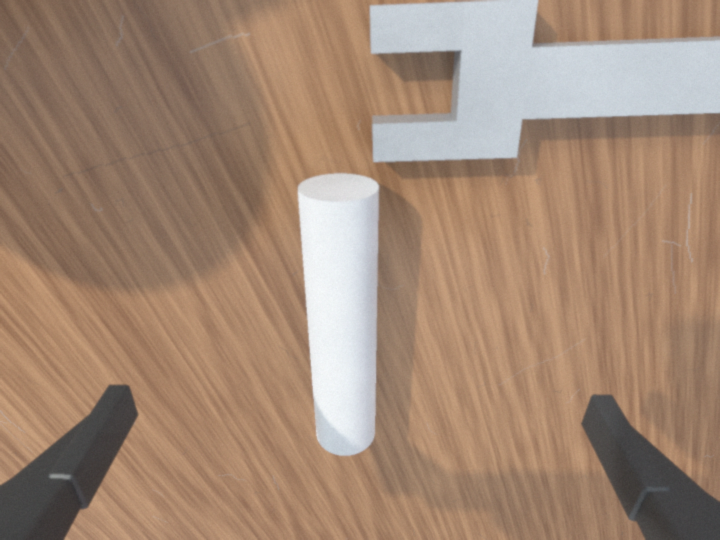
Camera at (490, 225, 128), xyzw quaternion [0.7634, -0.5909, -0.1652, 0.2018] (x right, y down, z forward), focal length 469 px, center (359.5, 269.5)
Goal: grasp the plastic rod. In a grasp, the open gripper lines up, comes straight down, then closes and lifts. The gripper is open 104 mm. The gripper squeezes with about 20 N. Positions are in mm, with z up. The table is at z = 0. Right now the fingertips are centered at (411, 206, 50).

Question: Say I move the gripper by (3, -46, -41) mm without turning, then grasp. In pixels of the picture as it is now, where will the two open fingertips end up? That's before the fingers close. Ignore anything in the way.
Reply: (341, 323) and (672, 330)

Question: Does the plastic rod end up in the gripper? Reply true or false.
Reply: false

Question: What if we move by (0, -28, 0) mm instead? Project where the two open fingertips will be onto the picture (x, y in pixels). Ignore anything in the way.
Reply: (256, 421) and (693, 431)

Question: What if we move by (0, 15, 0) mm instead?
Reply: (66, 386) and (523, 396)

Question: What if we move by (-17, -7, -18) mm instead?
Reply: (186, 399) and (553, 406)

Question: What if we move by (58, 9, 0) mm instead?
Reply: (84, 146) and (703, 157)

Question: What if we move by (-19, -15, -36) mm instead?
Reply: (231, 367) and (554, 373)
